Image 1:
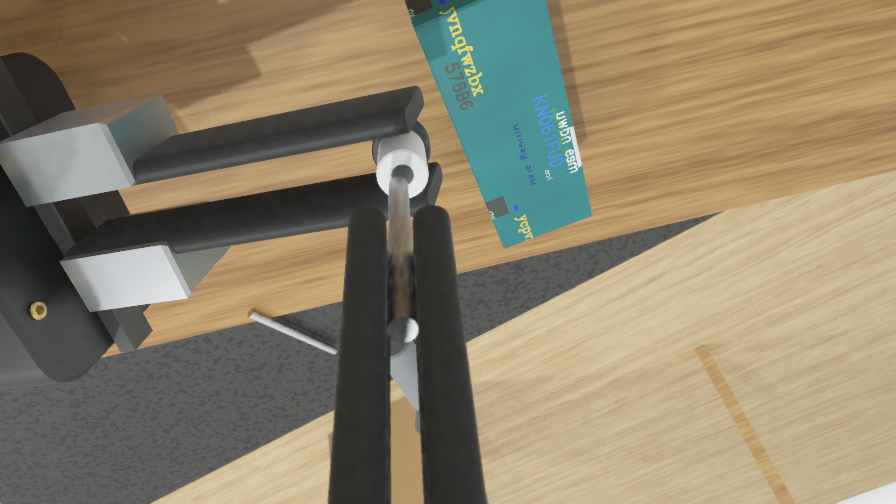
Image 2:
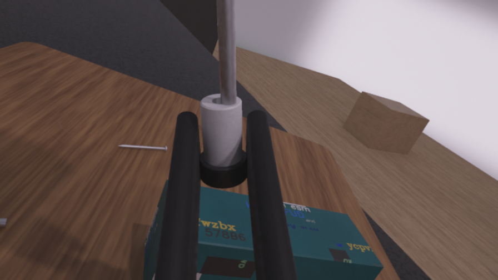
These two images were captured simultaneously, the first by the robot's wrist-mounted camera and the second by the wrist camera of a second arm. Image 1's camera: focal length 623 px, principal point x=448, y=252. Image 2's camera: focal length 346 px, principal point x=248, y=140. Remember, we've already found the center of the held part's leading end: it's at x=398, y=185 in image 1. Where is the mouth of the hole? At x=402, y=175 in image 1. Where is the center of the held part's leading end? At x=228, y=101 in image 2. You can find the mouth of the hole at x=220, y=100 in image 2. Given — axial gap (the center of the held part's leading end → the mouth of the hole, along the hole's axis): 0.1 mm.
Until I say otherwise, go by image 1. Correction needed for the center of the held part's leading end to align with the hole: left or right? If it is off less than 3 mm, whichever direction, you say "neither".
neither

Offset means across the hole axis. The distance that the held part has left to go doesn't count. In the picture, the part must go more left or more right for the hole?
More right

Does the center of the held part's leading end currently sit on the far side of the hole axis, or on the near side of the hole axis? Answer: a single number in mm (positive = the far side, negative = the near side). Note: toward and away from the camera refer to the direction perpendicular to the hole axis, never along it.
2
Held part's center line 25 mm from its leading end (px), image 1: x=399, y=233
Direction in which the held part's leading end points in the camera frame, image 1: [-0.08, -0.44, 0.89]
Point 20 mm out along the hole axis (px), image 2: x=217, y=22
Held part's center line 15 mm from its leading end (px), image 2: x=226, y=44
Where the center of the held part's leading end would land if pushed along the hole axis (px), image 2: x=228, y=102
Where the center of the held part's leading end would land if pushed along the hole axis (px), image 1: x=398, y=185
